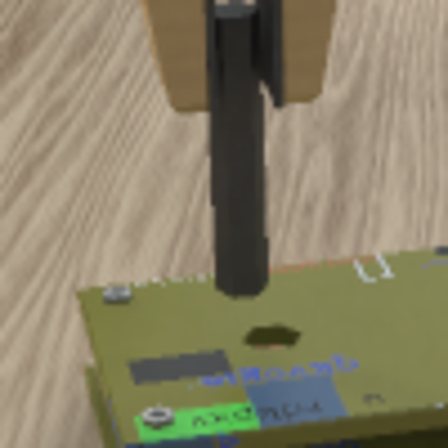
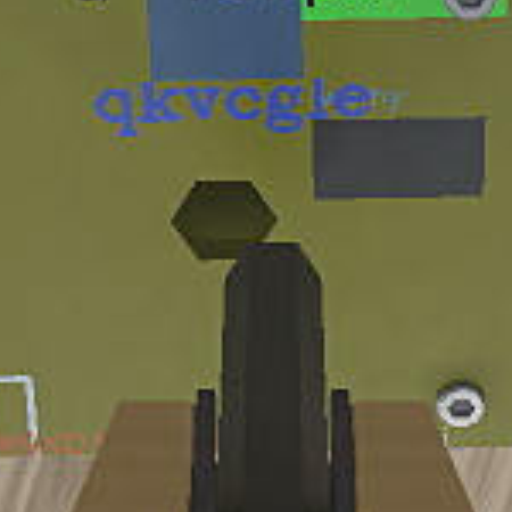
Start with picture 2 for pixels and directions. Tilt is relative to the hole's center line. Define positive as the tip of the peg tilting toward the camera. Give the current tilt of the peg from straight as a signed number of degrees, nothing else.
-2
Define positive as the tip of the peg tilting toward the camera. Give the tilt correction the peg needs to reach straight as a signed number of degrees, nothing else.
2
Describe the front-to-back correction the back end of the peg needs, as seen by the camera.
Leaning away from the camera
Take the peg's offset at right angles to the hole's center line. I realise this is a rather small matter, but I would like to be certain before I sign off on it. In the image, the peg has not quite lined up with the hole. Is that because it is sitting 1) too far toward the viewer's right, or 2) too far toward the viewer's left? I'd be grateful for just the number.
1
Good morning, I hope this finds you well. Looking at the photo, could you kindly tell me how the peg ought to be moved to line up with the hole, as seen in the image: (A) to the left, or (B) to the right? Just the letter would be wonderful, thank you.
A
